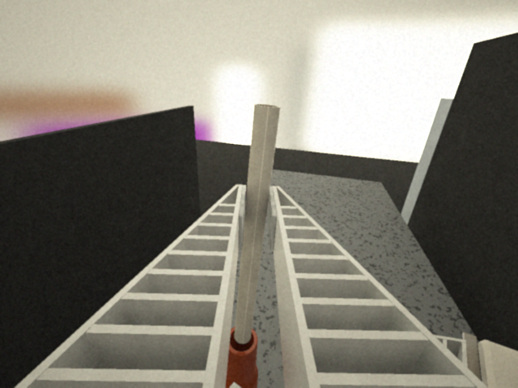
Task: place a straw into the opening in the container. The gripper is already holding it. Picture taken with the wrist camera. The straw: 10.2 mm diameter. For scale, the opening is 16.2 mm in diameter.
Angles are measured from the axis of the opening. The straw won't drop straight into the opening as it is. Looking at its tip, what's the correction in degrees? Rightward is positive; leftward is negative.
+2.9°
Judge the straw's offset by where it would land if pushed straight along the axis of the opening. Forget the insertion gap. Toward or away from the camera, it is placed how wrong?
Too much toward the camera
